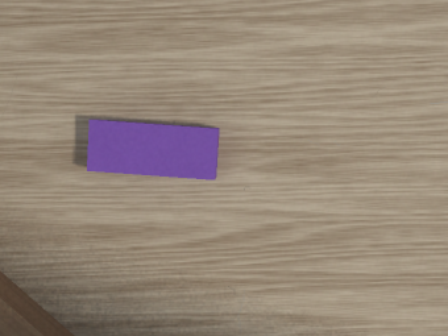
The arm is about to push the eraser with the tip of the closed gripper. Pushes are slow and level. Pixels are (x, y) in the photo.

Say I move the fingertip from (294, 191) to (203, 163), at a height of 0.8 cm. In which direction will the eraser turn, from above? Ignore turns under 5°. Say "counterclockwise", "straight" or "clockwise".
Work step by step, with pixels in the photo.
In the photo, it goes mostly left.
The center of mass is at (154, 149).
The push's line passes through the center of mass.
Pushing left, through the center of mass, slides it with almost no turn.
Answer: straight
